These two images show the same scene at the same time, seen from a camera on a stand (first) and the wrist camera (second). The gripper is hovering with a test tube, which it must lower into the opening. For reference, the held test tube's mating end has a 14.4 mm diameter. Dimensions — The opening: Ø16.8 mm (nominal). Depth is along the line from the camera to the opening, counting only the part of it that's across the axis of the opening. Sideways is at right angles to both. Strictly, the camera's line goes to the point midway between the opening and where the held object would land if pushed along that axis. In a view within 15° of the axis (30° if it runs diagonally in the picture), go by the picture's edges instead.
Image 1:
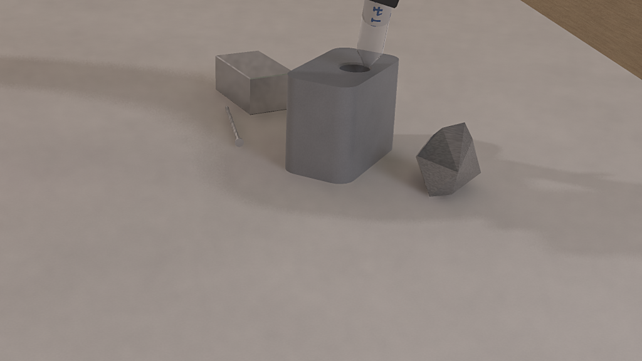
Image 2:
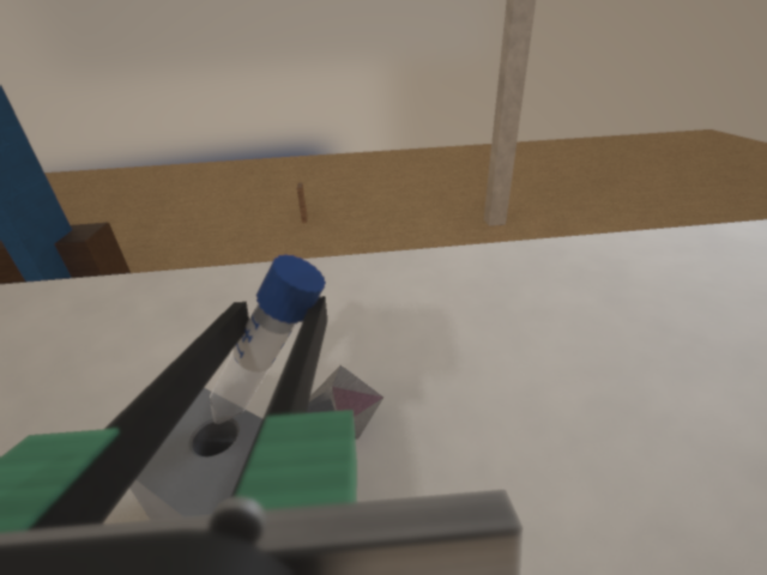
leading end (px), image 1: (367, 65)
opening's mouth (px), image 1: (354, 67)
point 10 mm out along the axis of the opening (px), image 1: (355, 49)
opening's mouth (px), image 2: (214, 436)
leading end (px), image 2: (218, 420)
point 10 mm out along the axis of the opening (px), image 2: (207, 418)
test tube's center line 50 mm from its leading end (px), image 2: (265, 334)
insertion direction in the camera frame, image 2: [0.04, 0.85, 0.53]
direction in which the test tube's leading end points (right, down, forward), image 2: [-0.51, 0.74, 0.44]
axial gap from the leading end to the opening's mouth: 1.1 mm
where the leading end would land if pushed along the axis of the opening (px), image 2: (218, 421)
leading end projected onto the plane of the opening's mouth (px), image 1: (366, 67)
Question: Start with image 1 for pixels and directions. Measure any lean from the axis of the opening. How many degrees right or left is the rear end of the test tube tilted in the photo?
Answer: 4° right.
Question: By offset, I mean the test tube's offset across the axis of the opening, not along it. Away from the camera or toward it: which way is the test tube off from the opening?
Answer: away
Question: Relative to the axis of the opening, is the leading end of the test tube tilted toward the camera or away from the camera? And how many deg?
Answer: away, 33°
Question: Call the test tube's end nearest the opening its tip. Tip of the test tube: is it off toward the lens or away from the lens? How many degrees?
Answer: Away from the lens, 33°
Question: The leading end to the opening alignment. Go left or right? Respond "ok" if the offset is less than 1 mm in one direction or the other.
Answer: left
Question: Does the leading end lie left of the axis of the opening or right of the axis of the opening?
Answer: right
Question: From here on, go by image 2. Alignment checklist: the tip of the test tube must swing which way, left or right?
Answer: right
